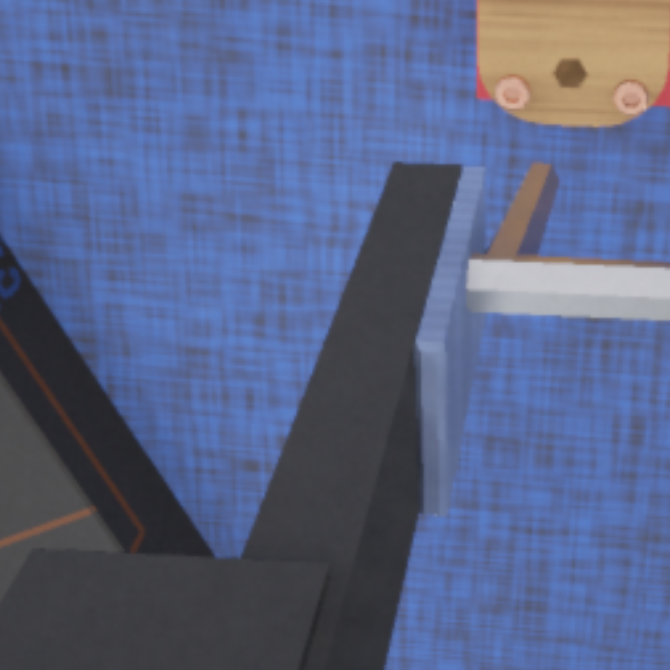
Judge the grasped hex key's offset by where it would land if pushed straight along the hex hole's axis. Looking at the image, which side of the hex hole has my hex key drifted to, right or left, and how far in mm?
Left, 2 mm
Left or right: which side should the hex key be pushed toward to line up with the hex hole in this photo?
right
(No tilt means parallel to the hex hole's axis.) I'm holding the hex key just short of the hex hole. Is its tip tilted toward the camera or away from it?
Away from the camera.
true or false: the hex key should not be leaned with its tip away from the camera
true
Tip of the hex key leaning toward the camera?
No
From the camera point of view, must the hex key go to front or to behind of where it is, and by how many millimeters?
To front, 2 mm
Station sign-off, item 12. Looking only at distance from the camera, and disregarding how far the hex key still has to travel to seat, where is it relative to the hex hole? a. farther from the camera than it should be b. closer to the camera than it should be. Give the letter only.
a
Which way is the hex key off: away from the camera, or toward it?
away
